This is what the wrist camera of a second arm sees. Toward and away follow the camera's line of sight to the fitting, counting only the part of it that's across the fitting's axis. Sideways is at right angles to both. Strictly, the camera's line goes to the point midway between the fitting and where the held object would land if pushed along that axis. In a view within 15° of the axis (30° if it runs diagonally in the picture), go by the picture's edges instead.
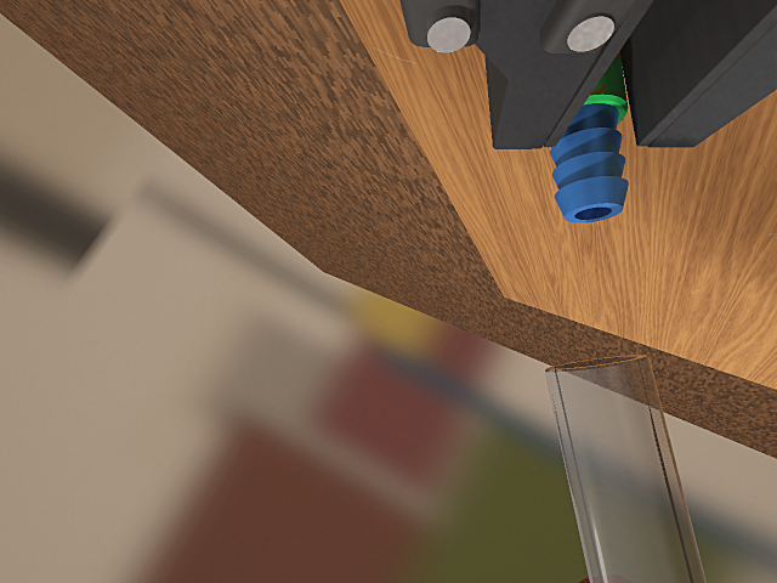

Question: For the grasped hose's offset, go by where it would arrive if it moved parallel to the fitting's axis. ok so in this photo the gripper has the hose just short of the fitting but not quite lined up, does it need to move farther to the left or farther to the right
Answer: farther to the right

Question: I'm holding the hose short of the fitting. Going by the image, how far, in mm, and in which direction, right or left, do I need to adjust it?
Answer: 2 mm, right

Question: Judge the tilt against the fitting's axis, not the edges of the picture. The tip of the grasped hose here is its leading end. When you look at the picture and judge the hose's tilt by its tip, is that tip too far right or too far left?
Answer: The tip is too far left.

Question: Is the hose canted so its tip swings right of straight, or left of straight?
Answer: Left

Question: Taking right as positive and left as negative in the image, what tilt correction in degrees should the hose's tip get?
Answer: 6°

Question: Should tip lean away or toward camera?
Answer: away

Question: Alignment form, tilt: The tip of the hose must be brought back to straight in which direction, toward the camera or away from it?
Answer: The tip must be brought back 6° away from the camera.

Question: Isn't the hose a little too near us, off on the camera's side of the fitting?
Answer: Yes
